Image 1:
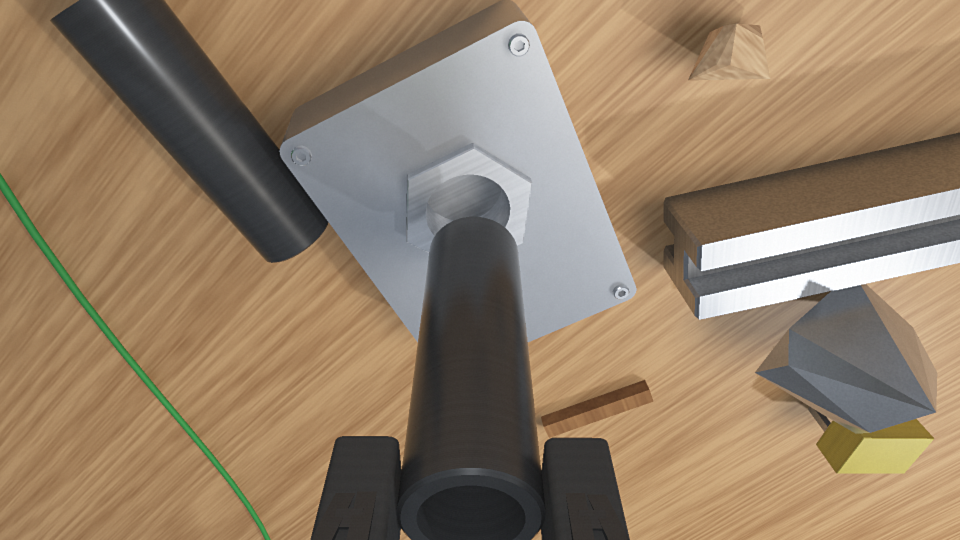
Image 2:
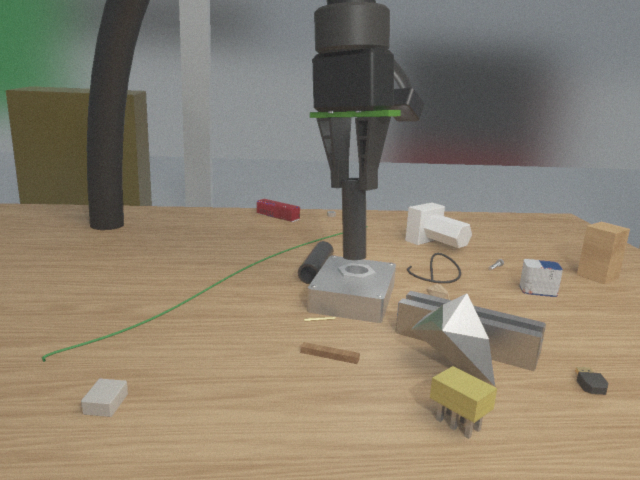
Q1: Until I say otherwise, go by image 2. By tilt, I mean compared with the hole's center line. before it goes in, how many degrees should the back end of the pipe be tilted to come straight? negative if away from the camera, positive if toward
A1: +5.0°
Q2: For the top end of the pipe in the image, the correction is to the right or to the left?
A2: right
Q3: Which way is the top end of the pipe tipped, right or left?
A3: It's tipped left.
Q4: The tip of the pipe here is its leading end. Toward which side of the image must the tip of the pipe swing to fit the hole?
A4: Left
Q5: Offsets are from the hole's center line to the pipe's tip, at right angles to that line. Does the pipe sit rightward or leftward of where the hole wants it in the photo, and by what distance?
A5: Leftward, 2.9 mm
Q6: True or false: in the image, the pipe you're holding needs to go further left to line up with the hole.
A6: False
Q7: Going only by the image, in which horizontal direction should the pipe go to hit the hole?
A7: Rightward
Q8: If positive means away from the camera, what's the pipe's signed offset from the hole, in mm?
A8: -4.2 mm
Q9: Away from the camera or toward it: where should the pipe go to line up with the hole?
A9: Away from it
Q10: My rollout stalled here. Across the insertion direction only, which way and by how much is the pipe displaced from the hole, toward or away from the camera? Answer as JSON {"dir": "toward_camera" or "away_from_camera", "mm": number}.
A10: {"dir": "toward_camera", "mm": 4.2}
